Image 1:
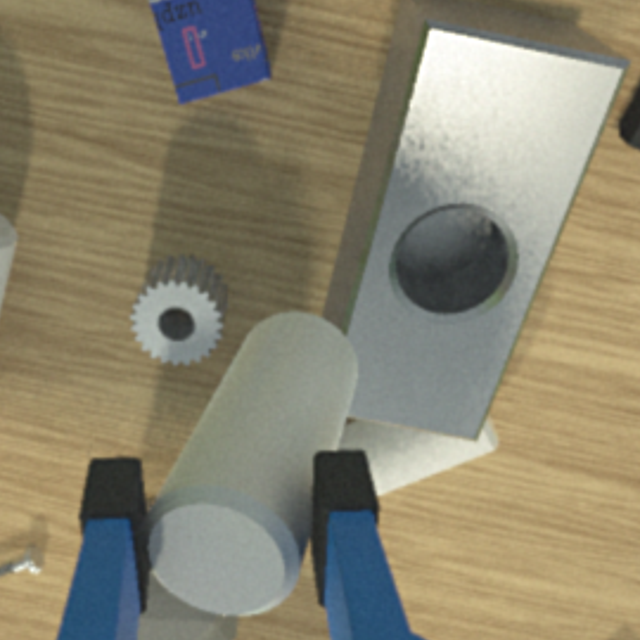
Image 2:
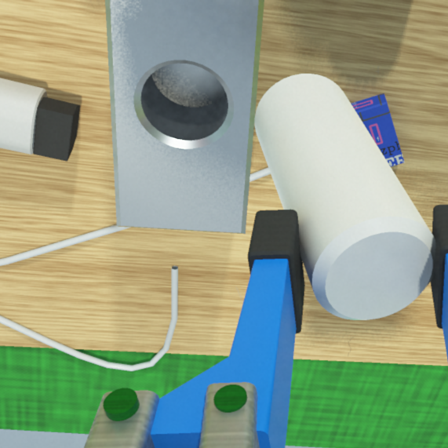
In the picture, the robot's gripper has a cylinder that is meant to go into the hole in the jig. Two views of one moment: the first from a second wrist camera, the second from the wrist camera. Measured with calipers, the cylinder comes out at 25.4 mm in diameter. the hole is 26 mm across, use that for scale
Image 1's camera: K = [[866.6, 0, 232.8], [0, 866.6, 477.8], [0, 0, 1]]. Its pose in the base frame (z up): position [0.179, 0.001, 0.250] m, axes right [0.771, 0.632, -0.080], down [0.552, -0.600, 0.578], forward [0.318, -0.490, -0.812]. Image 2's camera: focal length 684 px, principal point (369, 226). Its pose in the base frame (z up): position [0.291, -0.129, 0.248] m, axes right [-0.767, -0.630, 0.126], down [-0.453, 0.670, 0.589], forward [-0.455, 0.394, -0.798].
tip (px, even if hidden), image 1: (300, 363)
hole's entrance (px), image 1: (453, 266)
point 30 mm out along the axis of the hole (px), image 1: (471, 322)
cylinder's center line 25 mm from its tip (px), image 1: (275, 422)
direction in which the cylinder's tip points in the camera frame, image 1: [0.25, -0.55, 0.80]
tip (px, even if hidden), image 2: (301, 115)
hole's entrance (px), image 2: (184, 106)
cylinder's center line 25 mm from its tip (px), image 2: (324, 163)
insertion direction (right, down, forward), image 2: [-0.13, -0.59, 0.80]
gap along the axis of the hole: 31.3 mm
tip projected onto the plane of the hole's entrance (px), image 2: (296, 67)
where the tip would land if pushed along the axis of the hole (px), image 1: (302, 303)

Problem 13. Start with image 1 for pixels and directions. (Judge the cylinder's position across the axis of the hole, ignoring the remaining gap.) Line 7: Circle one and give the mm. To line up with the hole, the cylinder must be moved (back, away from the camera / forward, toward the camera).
Forward, toward the camera, 2.7 mm

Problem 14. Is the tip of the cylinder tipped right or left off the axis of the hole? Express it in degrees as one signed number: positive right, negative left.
+9.6

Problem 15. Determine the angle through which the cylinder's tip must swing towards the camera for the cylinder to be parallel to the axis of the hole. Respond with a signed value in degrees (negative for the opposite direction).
+3.0

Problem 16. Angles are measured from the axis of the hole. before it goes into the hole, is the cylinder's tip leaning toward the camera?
no

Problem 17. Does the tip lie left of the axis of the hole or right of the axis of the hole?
left

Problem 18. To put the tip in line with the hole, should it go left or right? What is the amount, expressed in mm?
36.1 mm right

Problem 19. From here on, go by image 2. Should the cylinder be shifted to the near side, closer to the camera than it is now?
No
